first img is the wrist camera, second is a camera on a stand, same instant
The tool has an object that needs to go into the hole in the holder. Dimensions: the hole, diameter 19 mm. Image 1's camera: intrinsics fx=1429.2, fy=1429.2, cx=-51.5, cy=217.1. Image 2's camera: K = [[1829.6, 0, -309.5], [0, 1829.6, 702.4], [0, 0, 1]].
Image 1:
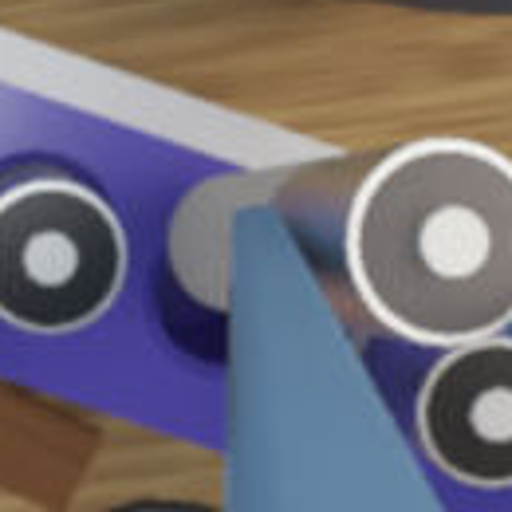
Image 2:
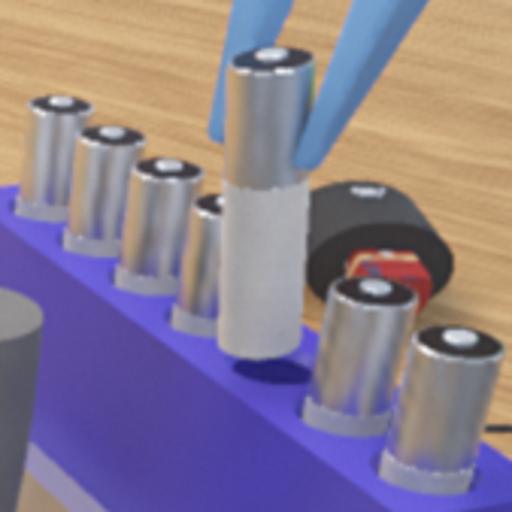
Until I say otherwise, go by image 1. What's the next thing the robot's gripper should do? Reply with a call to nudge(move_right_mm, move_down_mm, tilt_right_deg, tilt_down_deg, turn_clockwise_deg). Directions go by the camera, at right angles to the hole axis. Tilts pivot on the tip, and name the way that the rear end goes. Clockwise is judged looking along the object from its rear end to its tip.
nudge(0.5, 8.9, -5, 6, 0)
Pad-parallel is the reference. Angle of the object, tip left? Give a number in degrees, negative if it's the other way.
+5
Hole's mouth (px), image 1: [226, 299]
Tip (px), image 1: [235, 242]
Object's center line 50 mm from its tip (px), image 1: [382, 242]
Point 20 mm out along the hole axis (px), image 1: [256, 323]
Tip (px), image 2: [259, 343]
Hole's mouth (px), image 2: [274, 364]
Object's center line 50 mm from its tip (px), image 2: [268, 128]
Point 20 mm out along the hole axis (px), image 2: [290, 284]
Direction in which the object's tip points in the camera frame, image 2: [0.13, 0.82, 0.56]
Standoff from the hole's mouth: 8 mm
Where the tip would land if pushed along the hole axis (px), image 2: [252, 375]
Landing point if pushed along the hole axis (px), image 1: [223, 236]
